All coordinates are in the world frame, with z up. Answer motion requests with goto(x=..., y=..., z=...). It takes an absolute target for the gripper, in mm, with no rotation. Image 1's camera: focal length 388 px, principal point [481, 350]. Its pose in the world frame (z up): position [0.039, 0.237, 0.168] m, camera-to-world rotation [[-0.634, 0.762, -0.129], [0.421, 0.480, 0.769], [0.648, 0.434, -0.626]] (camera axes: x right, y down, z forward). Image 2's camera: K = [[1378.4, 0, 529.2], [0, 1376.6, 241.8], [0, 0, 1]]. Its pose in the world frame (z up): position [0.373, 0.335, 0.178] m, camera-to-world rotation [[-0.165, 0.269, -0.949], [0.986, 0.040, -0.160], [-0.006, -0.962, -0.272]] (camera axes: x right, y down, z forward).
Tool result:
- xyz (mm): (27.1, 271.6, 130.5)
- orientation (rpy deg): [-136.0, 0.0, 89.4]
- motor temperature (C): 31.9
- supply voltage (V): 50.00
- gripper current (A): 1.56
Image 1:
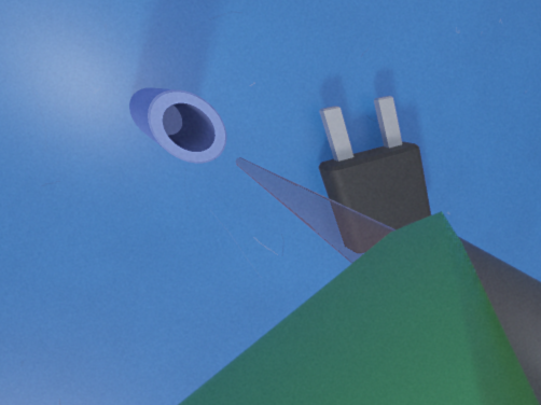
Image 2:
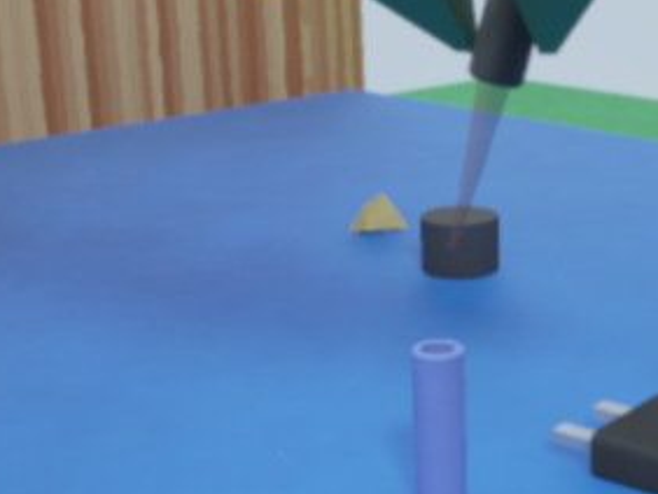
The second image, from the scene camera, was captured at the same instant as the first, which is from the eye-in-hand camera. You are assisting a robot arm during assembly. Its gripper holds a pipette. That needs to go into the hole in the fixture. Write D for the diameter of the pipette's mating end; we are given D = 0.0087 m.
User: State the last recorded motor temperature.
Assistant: 31.9 C

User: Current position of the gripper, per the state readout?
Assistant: (27.1, 271.6, 130.5)

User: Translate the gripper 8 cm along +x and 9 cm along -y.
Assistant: goto(x=107.1, y=181.6, z=130.5)
